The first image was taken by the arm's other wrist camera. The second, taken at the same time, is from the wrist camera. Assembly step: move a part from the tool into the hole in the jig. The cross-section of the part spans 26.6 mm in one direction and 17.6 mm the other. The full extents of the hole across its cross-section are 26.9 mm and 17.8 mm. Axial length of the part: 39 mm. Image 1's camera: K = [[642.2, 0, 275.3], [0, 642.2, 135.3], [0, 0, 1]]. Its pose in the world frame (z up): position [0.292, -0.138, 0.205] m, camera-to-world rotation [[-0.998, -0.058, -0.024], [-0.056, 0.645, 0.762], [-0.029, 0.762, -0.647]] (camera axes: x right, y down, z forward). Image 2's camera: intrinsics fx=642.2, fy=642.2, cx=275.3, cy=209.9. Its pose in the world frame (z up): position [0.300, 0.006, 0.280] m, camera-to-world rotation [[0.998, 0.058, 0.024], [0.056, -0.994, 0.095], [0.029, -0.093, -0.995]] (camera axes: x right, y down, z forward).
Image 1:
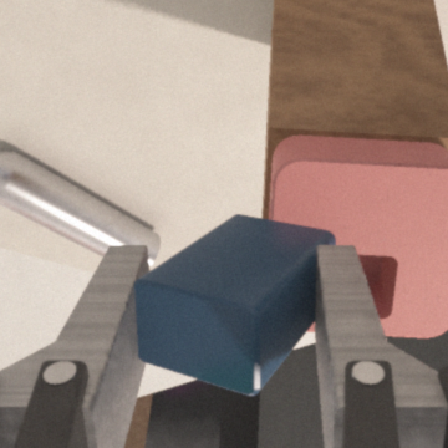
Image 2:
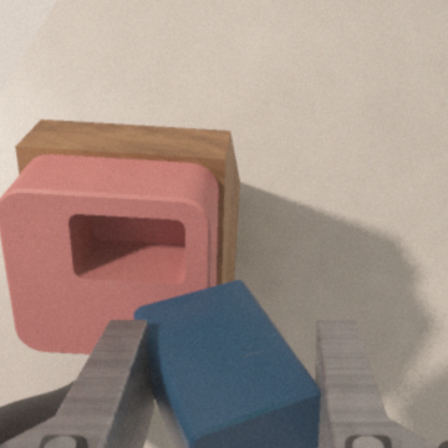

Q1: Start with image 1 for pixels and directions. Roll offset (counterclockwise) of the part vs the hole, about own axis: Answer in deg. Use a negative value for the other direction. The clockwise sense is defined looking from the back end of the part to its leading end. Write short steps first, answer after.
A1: Across its leading end, its midline runs from (234, 246) to (333, 266)
Matched to the hole, that would run from (234, 243) to (333, 270)
So it's rolled about 4° counterclockwise
Final answer: +4

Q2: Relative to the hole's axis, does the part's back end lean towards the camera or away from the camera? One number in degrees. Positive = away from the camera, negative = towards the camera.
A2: -6

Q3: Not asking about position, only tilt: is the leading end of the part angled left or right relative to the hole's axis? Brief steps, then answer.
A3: Leading end at (282, 256)
30 mm back along its center line: (216, 315)
If it were straight, that would be at (285, 329)
The difference has a component of 67.0 px left
At about 5.25 px/mm, that's 67.0 / 5.25 = 12.8 mm
Its back end leans asin(12.8 / 30) = 25° that way, so its leading end points right
Final answer: Right

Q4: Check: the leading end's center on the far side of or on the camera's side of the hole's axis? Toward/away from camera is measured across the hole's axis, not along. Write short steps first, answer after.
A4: Image 1: leading end at (282, 256), hole at (342, 285)
Image 2: leading end at (192, 321), hole at (128, 249)
Let g be the gap along the axis, d the offset away from image 1's camera, and s the offset to the right in image 1
s ≈ -13.5 mm
In image 1 it looks -9.2 mm out along the axis: 0.5 g + 0.86 d + 0.07 s = -9.2
In image 2 it looks 10.3 mm out along the axis: 0.56 g - 0.7 d + 0.44 s = 10.3
Solving: g = 9.8 mm, d = -15.3 mm
Final answer: Camera's side

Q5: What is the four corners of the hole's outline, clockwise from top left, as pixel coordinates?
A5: (292, 250), (399, 256), (391, 319), (287, 314)

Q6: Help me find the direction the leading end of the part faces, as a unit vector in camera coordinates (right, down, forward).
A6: [0.43, -0.21, 0.88]

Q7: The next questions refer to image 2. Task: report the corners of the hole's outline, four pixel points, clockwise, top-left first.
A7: (67, 213), (185, 220), (185, 284), (74, 278)

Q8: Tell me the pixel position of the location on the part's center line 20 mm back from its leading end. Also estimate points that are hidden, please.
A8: (223, 378)

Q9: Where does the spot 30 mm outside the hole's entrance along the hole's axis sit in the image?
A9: (95, 331)

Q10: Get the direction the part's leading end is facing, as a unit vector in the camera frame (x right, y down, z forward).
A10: [-0.43, -0.46, 0.78]

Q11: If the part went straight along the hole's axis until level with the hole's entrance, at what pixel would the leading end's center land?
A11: (196, 296)

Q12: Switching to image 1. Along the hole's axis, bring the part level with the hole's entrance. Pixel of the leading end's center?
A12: (281, 238)
